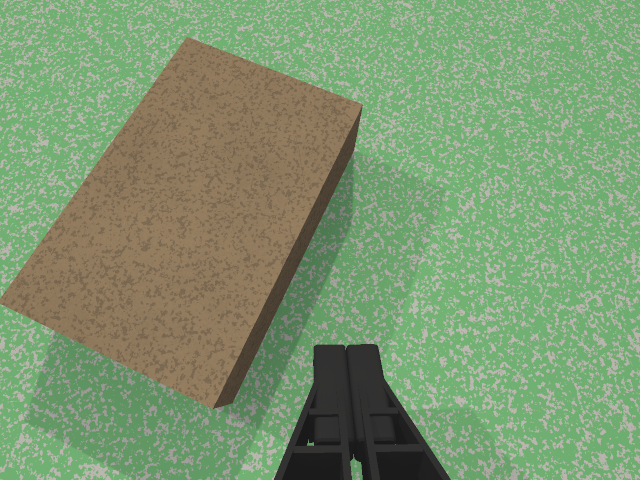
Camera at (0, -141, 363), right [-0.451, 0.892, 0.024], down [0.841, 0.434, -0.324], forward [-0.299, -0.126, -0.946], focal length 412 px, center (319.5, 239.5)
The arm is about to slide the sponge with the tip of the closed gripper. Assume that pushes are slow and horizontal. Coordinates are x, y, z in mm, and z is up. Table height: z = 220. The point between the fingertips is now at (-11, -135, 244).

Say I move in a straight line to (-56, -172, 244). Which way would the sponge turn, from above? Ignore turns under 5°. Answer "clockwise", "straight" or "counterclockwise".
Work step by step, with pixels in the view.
The push goes from (345, 354) to (303, 171).
In the view, it goes mostly up.
The center of mass is at (208, 212). Projected to the push's height, it's at (201, 199).
The push's line passes right of the center of mass.
Pushing up, right of the center of mass, turns it counterclockwise.
Answer: counterclockwise
